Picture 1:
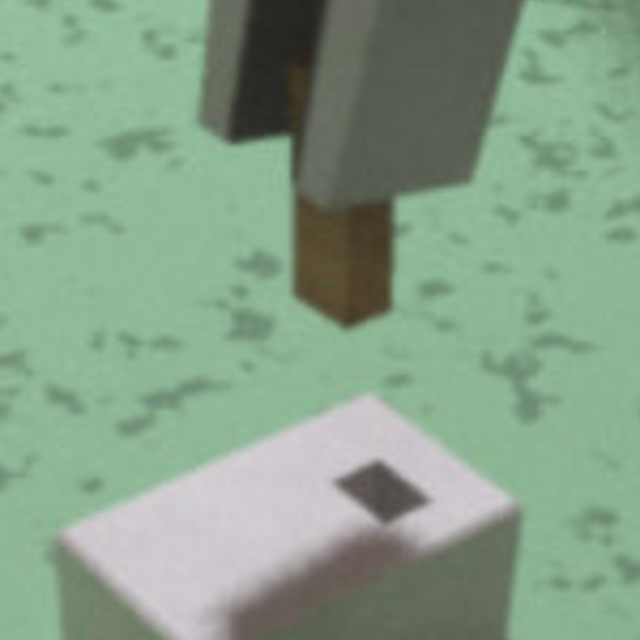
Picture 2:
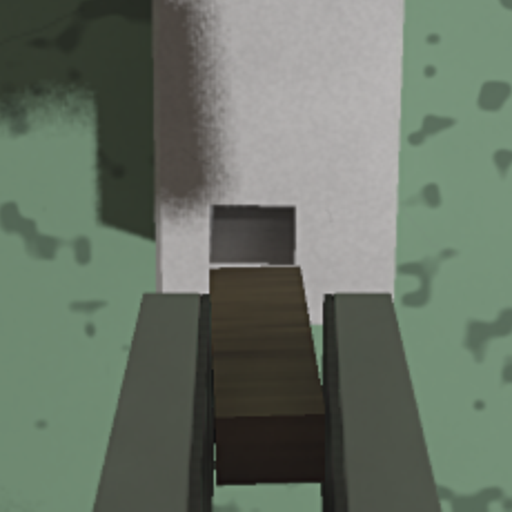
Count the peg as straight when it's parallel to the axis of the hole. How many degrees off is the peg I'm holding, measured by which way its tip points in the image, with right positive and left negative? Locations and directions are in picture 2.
-3°
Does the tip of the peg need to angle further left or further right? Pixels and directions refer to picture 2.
Further right
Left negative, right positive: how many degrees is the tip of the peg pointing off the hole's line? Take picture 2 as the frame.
-3°
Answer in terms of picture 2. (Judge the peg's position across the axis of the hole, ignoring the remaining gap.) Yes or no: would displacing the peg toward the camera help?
No
